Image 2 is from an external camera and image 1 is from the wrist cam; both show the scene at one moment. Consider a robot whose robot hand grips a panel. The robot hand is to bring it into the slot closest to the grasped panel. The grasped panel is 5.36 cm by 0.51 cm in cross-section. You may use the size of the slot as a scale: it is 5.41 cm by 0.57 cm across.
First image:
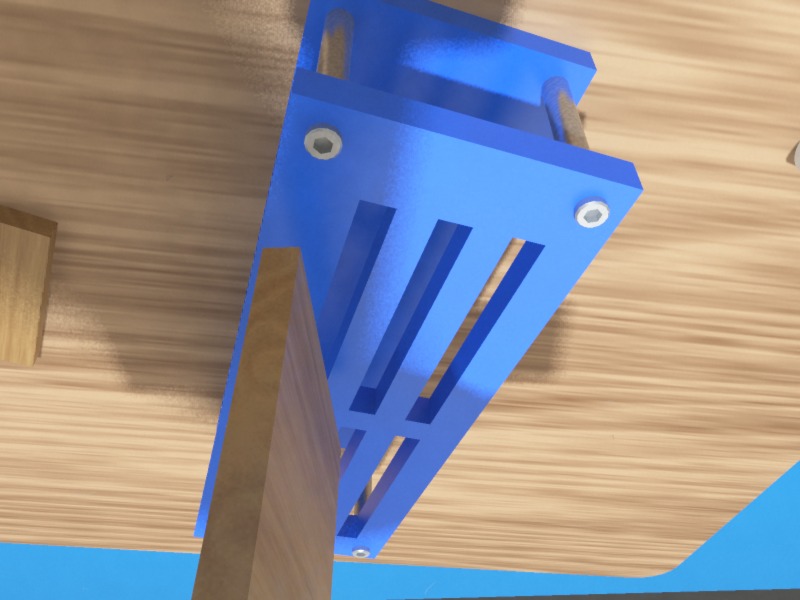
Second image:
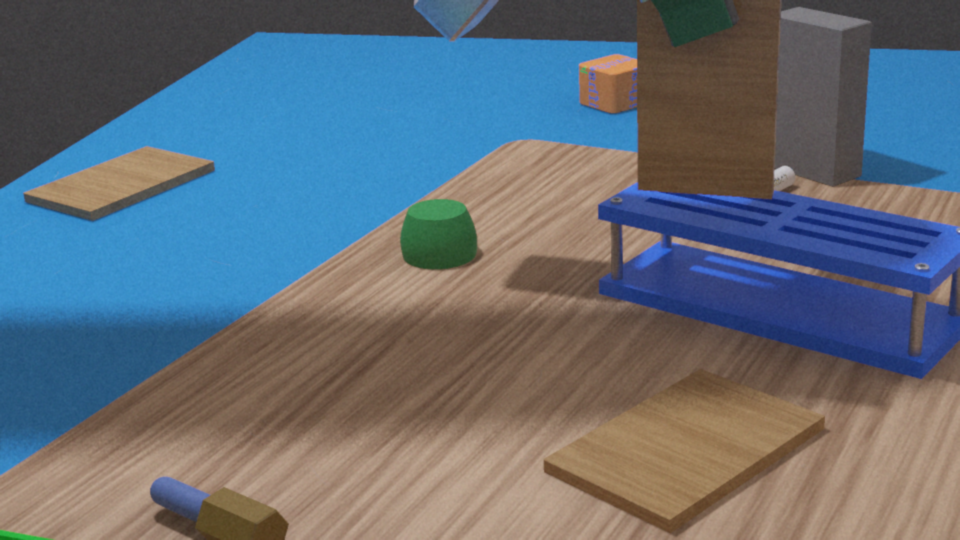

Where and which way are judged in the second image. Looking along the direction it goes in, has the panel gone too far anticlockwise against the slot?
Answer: Yes
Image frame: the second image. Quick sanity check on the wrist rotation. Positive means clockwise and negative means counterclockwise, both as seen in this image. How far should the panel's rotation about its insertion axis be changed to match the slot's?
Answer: 20°
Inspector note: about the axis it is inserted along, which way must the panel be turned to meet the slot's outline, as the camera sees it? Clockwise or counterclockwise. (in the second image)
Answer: clockwise
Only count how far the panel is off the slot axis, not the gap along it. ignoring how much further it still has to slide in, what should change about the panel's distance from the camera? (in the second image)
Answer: make it farther
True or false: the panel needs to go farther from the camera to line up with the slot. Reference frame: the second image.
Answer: True
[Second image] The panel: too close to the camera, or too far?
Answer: Too close
